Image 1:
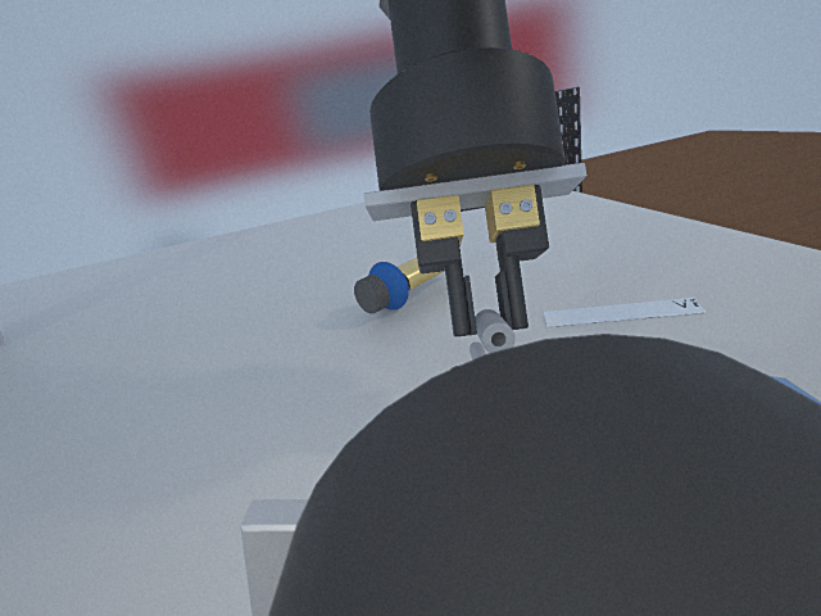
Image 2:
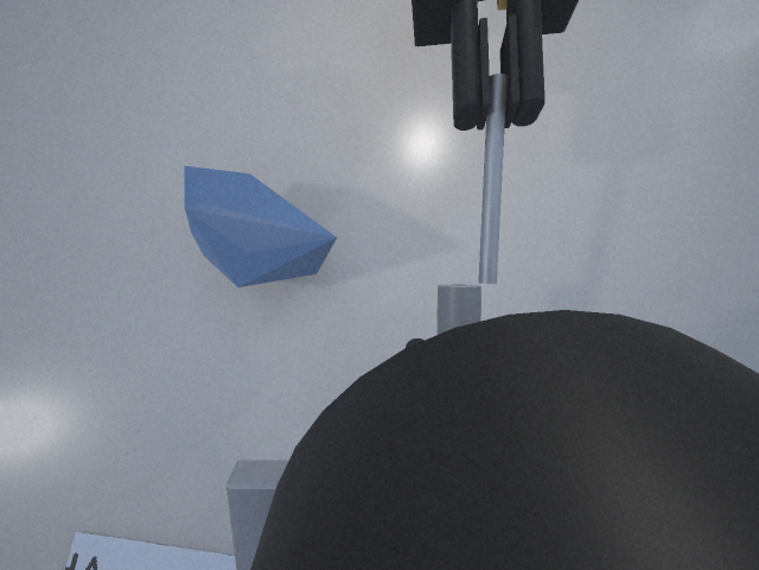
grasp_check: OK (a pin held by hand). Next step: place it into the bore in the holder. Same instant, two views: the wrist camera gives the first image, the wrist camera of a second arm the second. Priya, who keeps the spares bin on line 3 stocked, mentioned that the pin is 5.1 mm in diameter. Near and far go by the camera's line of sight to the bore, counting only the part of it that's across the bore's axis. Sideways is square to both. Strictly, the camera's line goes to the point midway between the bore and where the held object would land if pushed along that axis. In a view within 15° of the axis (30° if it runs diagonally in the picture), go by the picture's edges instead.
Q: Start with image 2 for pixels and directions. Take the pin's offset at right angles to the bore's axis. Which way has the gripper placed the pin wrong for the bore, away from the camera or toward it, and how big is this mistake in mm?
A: Away from the camera, 4.1 mm.

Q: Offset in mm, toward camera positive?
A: -4.1 mm

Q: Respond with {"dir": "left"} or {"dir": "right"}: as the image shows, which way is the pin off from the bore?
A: {"dir": "right"}

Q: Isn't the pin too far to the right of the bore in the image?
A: Yes

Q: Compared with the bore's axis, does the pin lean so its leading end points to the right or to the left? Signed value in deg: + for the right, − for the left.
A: -2

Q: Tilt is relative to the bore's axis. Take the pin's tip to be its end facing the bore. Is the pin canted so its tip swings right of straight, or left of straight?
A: Left

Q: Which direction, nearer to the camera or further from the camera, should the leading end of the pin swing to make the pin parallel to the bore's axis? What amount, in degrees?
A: 1° nearer
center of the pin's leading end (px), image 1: [476, 348]
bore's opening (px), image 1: [498, 339]
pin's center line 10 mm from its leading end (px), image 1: [478, 355]
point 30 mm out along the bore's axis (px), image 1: [515, 363]
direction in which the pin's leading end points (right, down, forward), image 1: [0.06, -0.16, 0.99]
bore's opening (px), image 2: [459, 284]
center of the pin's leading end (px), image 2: [487, 283]
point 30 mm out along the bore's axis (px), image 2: [459, 177]
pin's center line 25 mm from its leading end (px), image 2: [491, 195]
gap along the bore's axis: 0.4 mm
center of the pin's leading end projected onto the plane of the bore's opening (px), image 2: [487, 284]
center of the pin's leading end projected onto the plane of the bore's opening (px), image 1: [476, 348]
